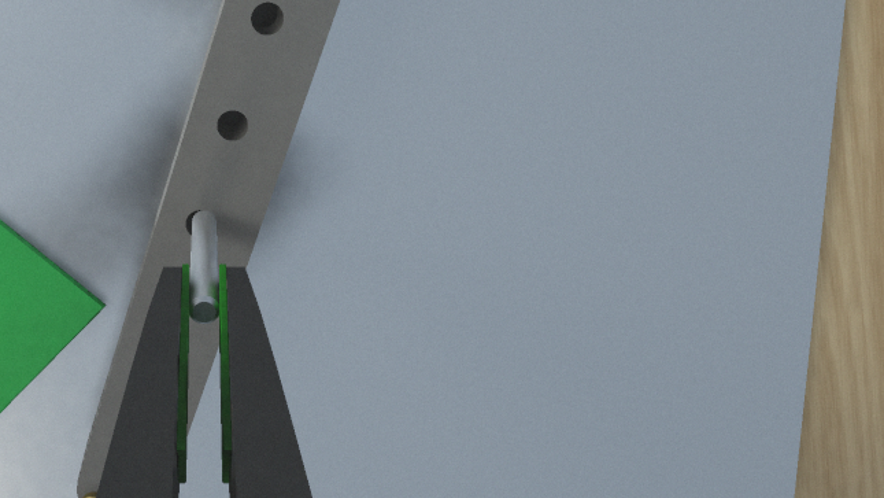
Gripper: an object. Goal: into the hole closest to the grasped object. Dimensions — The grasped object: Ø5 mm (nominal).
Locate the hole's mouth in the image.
[200, 224]

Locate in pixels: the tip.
[204, 220]

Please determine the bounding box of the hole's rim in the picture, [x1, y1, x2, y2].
[185, 210, 215, 238]

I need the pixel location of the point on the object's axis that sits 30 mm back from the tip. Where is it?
[204, 289]

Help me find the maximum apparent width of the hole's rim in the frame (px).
30 px

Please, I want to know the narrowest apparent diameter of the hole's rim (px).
28 px

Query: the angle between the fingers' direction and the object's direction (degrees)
25°

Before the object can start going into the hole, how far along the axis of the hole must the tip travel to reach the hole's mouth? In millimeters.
1.3 mm

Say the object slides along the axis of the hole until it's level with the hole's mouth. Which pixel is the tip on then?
[204, 218]

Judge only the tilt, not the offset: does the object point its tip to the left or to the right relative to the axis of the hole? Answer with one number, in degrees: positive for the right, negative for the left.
-1

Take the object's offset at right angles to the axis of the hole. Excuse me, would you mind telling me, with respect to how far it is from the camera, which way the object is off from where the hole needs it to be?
Too near the camera

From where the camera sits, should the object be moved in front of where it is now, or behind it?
behind
